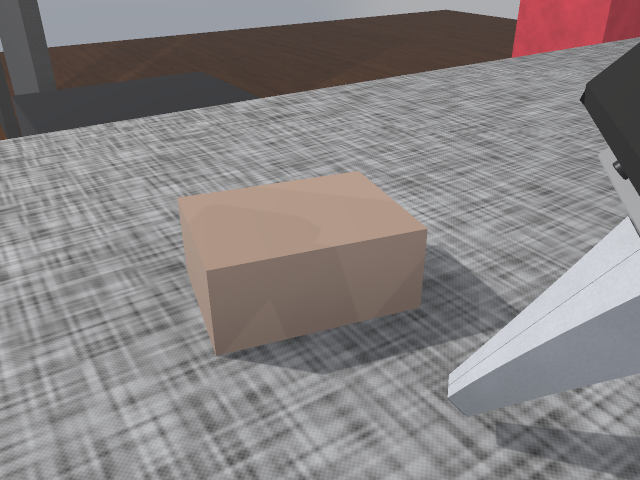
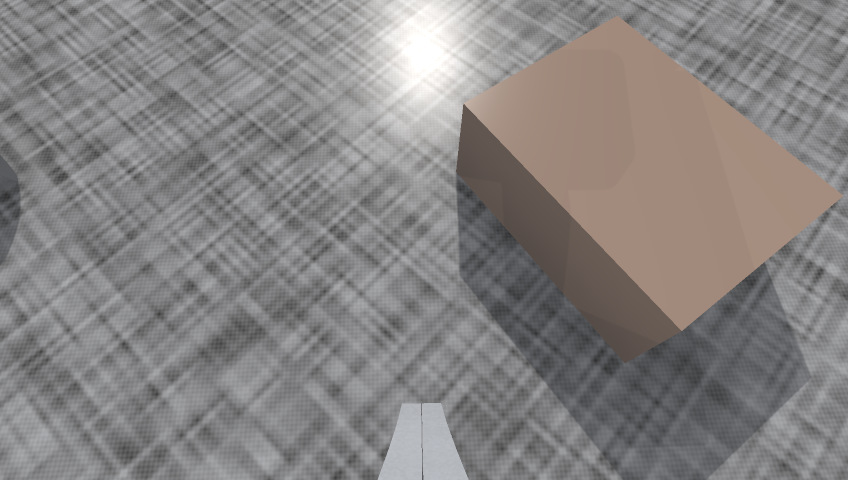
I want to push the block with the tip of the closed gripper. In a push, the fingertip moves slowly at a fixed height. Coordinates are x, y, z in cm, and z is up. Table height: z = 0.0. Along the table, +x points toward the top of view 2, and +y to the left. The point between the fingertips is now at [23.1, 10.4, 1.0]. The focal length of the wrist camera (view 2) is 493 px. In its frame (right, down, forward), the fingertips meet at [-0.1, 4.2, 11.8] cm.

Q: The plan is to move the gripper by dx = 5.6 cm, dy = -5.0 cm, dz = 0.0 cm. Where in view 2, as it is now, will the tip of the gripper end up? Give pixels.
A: [594, 210]

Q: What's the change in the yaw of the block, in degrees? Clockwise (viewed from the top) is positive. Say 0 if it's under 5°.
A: 0

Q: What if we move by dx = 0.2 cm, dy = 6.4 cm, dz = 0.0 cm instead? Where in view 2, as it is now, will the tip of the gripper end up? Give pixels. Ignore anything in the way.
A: [157, 407]

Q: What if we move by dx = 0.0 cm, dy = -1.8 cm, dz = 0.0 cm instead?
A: [495, 415]

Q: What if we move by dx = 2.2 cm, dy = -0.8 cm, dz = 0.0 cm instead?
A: [452, 326]

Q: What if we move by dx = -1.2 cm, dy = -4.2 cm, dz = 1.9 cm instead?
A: [639, 469]

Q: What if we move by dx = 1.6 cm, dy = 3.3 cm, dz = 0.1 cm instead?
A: [292, 349]

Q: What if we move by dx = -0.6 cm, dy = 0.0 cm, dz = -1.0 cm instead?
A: [420, 444]
